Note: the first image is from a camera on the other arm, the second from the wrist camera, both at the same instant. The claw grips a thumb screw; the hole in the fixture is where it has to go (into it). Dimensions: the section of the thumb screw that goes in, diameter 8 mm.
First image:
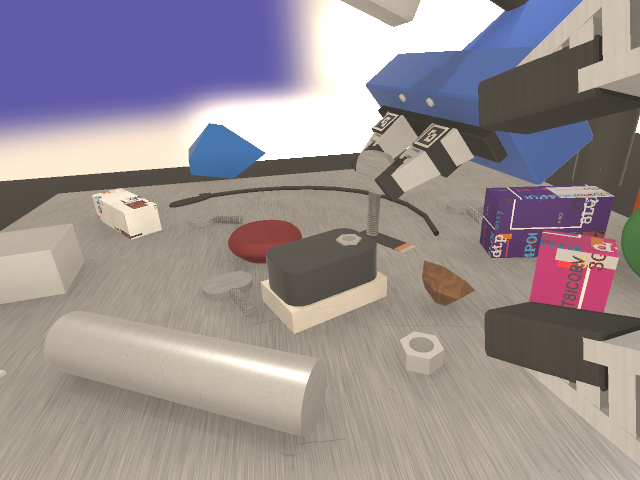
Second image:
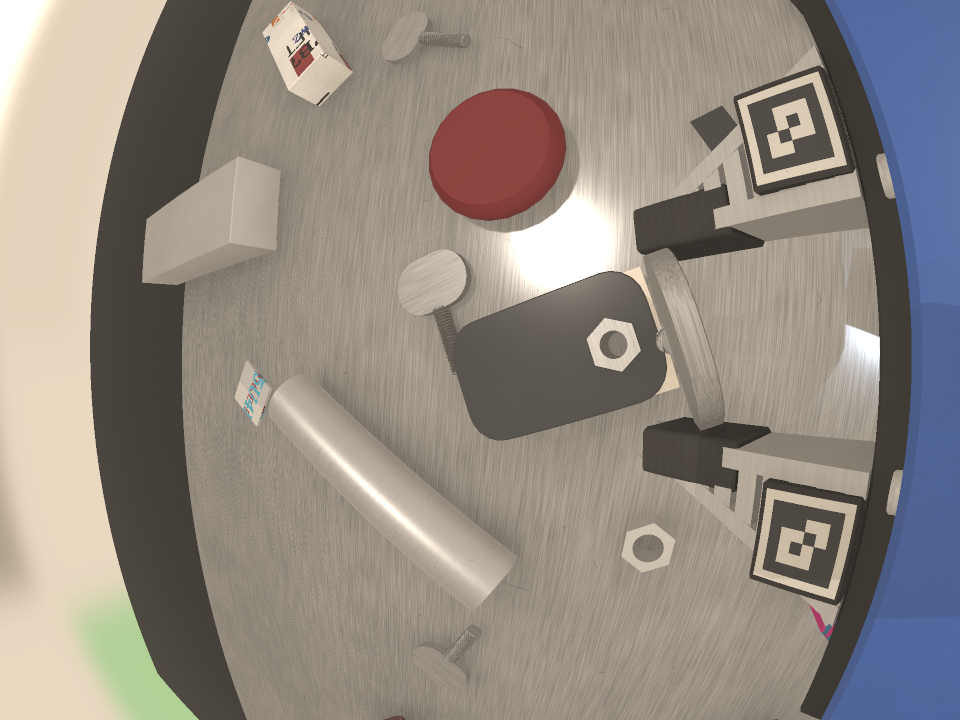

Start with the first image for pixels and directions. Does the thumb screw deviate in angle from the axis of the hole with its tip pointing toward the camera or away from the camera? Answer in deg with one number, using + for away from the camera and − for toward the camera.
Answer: -1.3
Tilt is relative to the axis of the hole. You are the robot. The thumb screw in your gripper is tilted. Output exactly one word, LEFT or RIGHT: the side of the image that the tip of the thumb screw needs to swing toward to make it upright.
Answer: RIGHT
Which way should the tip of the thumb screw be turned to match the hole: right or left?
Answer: Right
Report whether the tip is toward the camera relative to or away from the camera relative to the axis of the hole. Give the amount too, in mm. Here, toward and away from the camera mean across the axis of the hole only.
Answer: 6.6 mm away
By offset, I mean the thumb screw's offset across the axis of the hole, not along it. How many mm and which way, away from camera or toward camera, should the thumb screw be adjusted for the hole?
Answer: 6.6 mm toward the camera.
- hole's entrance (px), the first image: [348, 238]
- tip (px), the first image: [372, 233]
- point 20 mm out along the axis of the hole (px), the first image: [348, 209]
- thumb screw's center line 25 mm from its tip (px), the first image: [374, 196]
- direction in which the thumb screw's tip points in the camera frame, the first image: [-0.01, 0.92, 0.39]
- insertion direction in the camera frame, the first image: [0.05, 0.91, 0.41]
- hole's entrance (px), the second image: [613, 344]
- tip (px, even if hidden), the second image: [668, 339]
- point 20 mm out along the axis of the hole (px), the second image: [604, 345]
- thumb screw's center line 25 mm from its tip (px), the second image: [677, 339]
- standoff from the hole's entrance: 0.4 mm
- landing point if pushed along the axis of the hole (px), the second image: [668, 339]
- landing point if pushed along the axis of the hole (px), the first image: [372, 234]
